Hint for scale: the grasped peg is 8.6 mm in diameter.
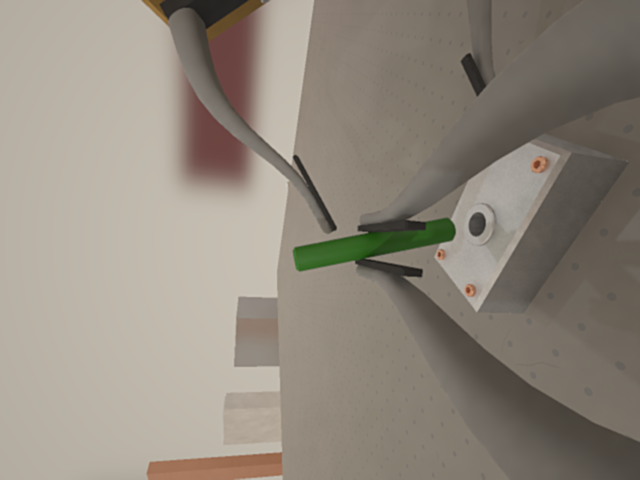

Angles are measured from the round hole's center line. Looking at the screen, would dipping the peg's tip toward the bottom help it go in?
Yes

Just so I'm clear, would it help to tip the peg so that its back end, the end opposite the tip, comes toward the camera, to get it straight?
Yes

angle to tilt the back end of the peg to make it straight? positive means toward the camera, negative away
+6°

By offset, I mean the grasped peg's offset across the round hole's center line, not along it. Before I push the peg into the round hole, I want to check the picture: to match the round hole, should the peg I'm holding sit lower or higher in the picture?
higher
